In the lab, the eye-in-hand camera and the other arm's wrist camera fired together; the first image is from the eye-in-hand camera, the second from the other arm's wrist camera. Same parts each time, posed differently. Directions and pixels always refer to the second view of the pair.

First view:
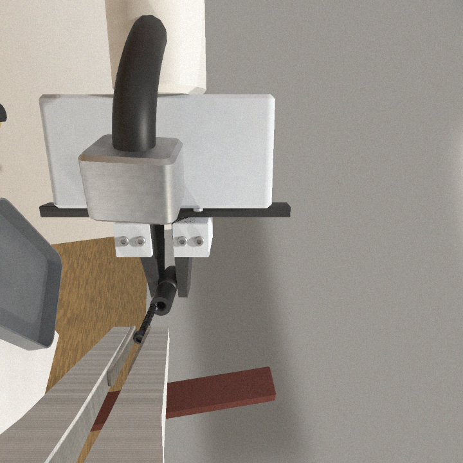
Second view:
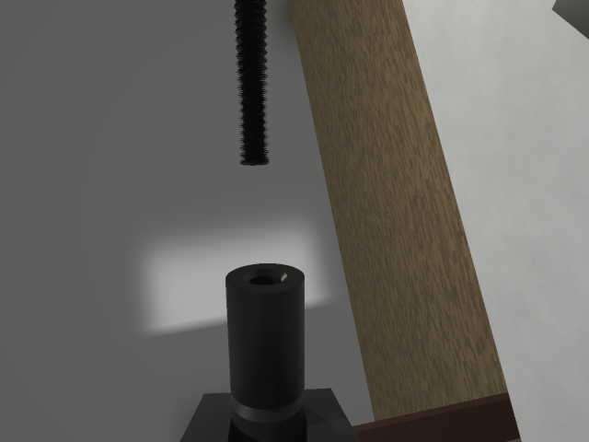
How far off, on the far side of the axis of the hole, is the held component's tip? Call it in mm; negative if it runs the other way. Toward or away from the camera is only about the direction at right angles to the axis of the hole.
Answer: -9.0
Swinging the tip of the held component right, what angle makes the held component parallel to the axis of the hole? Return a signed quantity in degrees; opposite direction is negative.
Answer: 0
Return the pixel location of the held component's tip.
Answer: (254, 163)
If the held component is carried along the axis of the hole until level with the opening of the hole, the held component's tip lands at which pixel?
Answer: (258, 308)

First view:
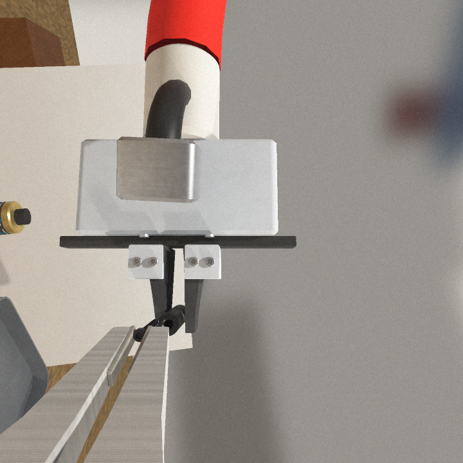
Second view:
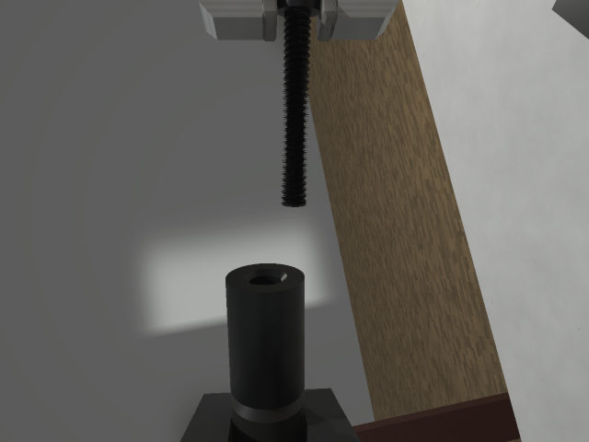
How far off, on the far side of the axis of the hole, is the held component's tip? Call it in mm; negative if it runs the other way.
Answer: -2.5
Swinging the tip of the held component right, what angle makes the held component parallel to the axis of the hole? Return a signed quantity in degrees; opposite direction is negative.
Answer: 2
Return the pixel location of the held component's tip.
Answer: (293, 205)
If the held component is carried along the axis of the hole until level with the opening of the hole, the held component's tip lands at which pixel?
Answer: (294, 283)
